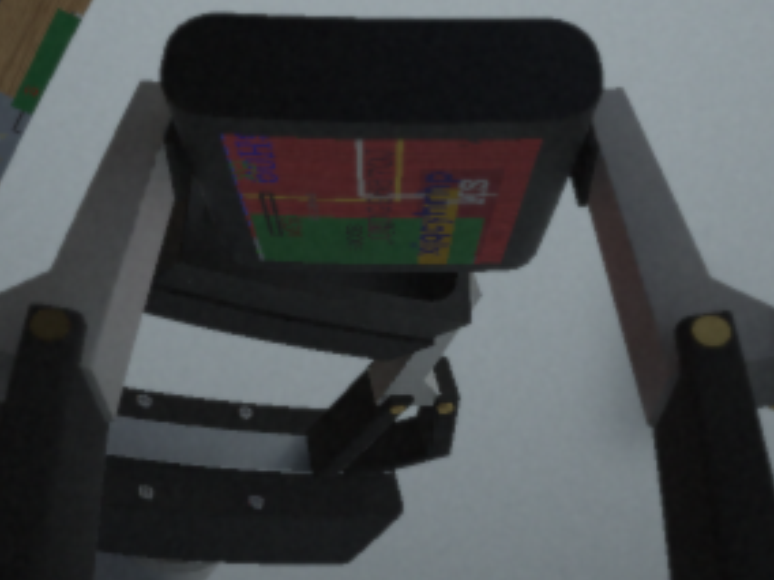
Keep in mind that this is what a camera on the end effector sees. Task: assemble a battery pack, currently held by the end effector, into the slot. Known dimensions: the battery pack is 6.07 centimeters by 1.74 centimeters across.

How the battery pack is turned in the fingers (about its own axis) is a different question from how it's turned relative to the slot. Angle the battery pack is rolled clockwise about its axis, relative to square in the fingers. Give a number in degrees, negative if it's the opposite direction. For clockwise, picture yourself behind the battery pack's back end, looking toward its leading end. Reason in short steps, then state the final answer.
Across its leading end, its midline runs from (222, 224) to (539, 228)
Square in the fingers, that would run from (222, 224) to (539, 228)
So it's rolled about 0°
So: 0

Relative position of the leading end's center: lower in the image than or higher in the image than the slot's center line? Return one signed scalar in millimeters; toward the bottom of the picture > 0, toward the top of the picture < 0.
2.3

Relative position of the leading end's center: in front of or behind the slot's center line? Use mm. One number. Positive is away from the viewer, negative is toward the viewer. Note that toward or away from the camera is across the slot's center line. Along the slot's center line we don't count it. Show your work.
Leading end at (380, 231), slot at (339, 242)
Gap along the axis ≈ 25.5 mm
Pushed straight in, it lands at (318, 266)
Its miss has a component of 30.0 px toward the viewer
Scale that way ≈ 3.81 px/mm
Offset = 30.0 / 3.81 = 7.9 mm
So: -7.9

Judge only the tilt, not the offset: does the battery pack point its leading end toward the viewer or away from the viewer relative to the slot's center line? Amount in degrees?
25 degrees away

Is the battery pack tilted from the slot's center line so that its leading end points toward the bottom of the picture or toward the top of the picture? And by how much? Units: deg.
20 degrees down

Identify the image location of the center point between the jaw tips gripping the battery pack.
(381, 122)

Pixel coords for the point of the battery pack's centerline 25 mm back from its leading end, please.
(381, 175)
